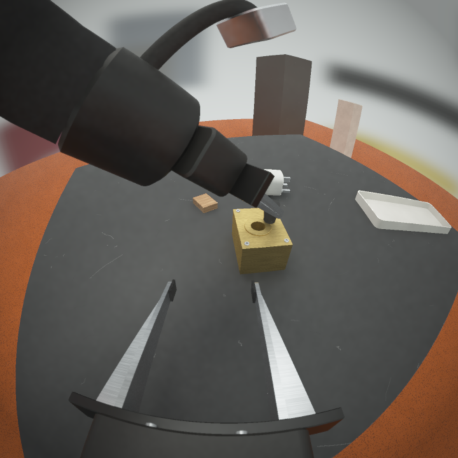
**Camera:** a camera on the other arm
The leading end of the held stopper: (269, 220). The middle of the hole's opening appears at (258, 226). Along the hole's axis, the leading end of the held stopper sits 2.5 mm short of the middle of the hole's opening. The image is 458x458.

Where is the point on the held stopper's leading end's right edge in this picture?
(275, 221)
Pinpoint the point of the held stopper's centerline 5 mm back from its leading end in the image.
(270, 216)
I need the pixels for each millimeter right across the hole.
0.9
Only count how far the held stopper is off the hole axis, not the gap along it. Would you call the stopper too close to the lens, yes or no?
No
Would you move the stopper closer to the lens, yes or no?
Yes
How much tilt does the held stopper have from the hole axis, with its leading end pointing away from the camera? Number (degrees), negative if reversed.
-1
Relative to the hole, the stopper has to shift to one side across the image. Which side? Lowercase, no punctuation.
left
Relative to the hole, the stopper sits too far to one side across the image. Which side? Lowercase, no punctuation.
right
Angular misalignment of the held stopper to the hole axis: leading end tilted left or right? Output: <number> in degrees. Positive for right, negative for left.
-1
